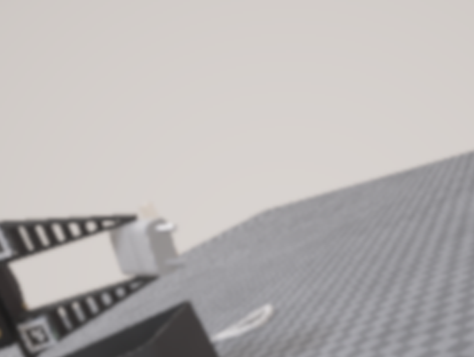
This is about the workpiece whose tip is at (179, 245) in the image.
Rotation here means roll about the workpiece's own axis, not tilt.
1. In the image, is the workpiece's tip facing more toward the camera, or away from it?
Toward

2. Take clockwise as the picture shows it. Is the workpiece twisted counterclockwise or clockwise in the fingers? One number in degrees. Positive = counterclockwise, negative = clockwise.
-6
